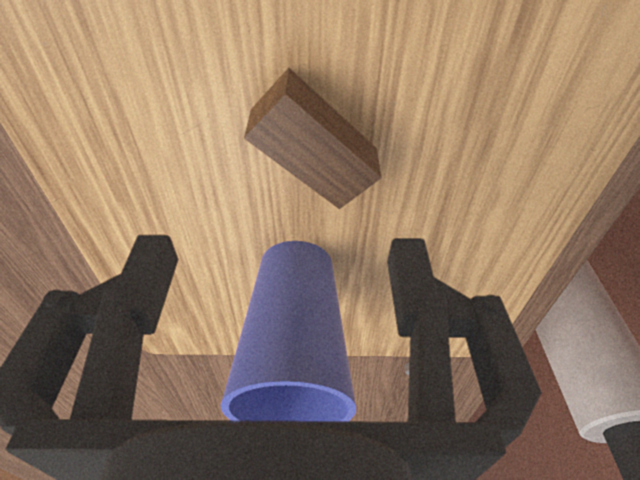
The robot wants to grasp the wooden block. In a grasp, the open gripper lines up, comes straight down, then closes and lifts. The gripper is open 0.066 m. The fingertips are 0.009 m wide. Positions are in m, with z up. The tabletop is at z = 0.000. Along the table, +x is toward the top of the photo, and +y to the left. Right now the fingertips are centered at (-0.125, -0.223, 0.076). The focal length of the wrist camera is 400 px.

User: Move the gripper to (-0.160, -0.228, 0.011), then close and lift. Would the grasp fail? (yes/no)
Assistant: yes
